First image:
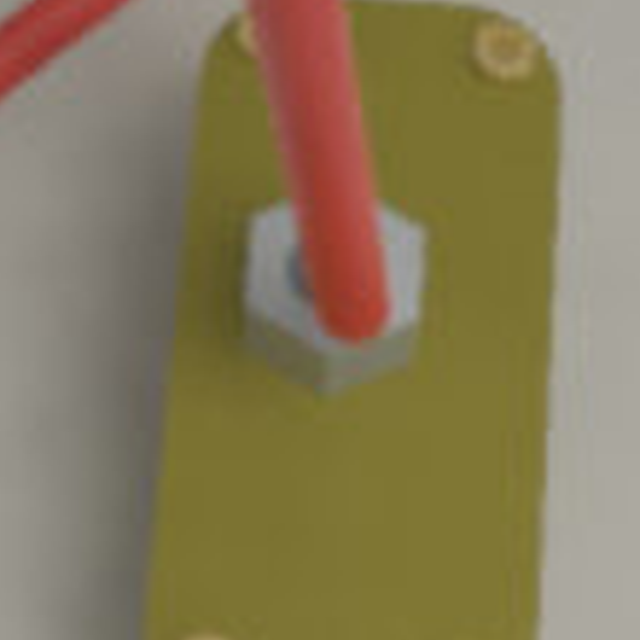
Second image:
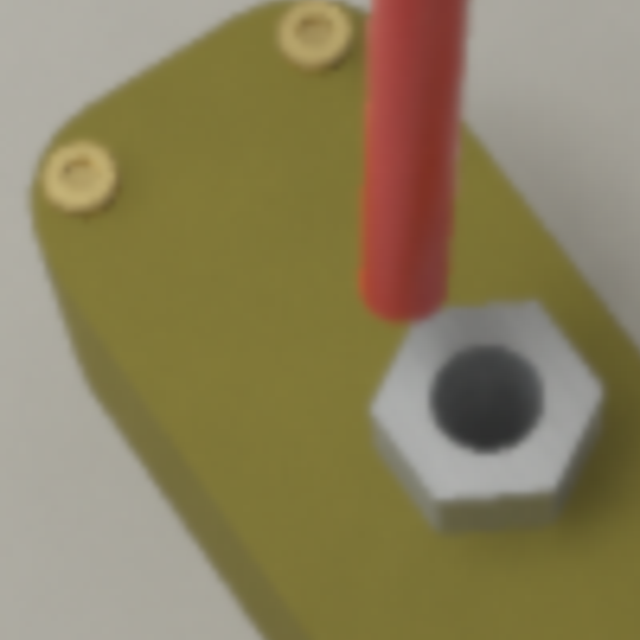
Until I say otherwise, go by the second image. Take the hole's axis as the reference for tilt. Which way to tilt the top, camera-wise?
Toward the camera.
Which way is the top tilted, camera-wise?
Away from the camera.
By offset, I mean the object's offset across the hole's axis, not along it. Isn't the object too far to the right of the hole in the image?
No
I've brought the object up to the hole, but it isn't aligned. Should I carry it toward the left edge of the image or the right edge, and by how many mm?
The right edge, 5 mm
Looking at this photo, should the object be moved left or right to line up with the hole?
It should be moved right.
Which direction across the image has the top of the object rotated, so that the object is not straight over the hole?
Right
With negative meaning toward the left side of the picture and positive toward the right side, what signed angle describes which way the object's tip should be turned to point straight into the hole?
+4°
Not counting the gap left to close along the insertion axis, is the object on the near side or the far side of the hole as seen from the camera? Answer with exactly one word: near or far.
far
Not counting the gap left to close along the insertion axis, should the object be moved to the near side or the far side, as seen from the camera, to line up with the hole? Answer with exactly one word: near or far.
near
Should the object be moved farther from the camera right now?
No
